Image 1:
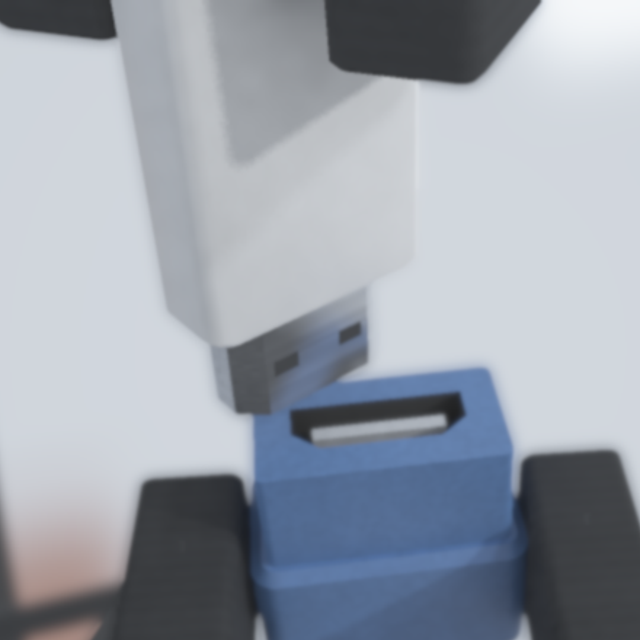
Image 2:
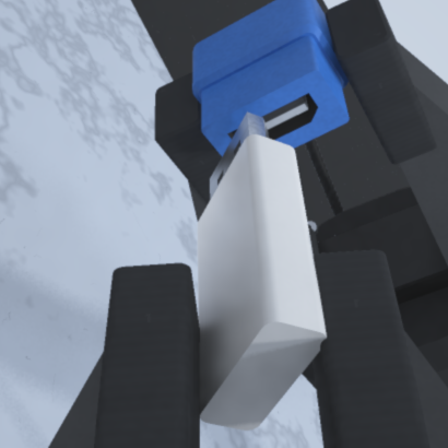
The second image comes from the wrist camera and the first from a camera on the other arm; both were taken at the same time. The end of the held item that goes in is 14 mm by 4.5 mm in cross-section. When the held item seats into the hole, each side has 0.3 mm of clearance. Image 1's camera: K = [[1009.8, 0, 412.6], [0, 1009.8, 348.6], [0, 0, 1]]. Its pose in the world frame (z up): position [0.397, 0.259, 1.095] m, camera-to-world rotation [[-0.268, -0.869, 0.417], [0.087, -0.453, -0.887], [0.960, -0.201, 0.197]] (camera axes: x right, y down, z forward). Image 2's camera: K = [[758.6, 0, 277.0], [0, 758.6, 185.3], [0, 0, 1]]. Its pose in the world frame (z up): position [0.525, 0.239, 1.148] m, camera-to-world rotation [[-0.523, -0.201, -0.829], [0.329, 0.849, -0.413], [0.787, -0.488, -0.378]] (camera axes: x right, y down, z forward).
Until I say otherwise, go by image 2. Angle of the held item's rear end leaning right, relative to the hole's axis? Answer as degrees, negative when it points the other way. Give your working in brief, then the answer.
Tip at [240, 150]
30 mm back along its center line: [253, 296]
If it were straight, that would be at [250, 302]
The difference has a component of 4.2 px right
At about 8.02 px/mm, that's 4.2 / 8.02 = 0.5 mm
Its rear end leans asin(0.5 / 30) = 1° that way, so its tip points left
=> 1
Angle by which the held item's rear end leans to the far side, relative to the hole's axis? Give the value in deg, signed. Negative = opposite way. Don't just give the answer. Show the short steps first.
Tip at [240, 150]
30 mm back along its center line: [253, 296]
If it were straight, that would be at [250, 302]
The difference has a component of 5.0 px to the near side
At about 5.16 px/mm, that's 5.0 / 5.16 = 1.0 mm
Its rear end leans asin(1.0 / 30) = 2° that way, so its tip points to the far side
=> -2
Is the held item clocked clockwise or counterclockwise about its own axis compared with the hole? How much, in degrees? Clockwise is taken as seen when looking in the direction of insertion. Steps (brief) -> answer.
Across its tip, its midline runs from [227, 145] to [254, 154]
Matched to the hole, that would run from [233, 140] to [248, 159]
So it's rolled about 34° counterclockwise
=> Counterclockwise, 34°
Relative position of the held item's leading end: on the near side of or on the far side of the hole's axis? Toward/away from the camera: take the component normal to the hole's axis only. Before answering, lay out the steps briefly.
Image 2: tip at [240, 150], hole at [275, 124]
Image 1: tip at [305, 378], hole at [378, 420]
Let g be the gap along the axis, d the offset away from image 2's camera, and s the offset to the right in image 2
s ≈ -5.7 mm
In image 2 it looks 3.3 mm out along the axis: 0.61 g + 0.79 d + 0.03 s = 3.3
In image 1 it looks 3.8 mm out along the axis: 0.75 g - 0.61 d - 0.26 s = 3.8
Solving: g = 4.1 mm, d = 1.2 mm
=> Far side
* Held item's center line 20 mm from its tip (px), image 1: [286, 152]
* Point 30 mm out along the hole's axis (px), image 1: [355, 75]
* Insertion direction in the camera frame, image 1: [0.03, 0.79, 0.61]
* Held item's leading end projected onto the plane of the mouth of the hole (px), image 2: [240, 134]
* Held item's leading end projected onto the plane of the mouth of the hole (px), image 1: [309, 416]
